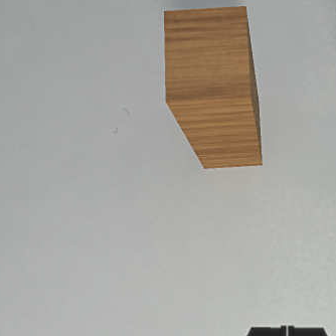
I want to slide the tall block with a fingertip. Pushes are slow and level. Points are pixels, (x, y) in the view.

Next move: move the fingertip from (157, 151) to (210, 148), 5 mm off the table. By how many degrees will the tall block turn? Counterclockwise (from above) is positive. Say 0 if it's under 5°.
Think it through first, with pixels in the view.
In the view, it goes mostly right.
The center of mass is at (221, 101). Projected to the push's height, it's at (231, 131).
The push's line passes below the center of mass.
Pushing right, below the center of mass, turns it counterclockwise.
Answer: 28
